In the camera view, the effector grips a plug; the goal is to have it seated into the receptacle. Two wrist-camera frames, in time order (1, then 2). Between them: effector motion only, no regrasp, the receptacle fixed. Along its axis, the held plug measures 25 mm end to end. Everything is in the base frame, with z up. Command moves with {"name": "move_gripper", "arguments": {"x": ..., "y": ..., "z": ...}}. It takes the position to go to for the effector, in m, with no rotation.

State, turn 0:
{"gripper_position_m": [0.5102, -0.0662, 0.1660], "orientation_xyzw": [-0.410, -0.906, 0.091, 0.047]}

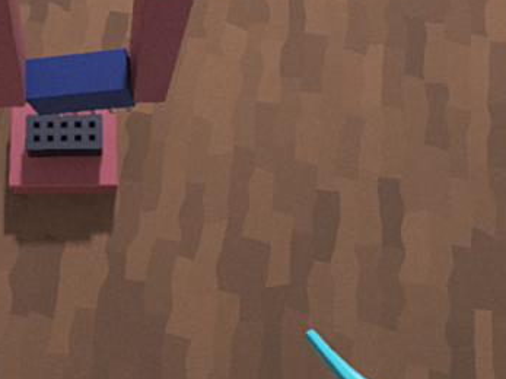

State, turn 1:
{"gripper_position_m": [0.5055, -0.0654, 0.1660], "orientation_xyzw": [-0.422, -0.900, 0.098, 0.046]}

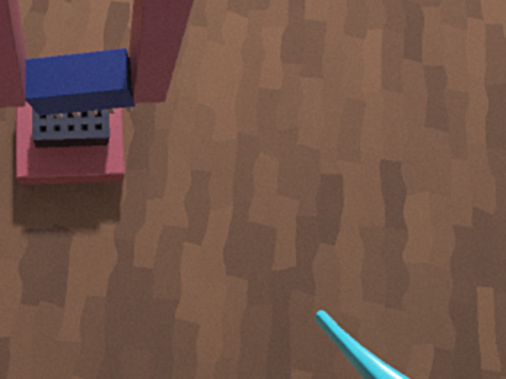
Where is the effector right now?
[0.5055, -0.0654, 0.1660]
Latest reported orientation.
[-0.422, -0.900, 0.098, 0.046]
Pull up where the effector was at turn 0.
[0.5102, -0.0662, 0.1660]
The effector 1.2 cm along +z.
{"name": "move_gripper", "arguments": {"x": 0.5055, "y": -0.0654, "z": 0.1780}}
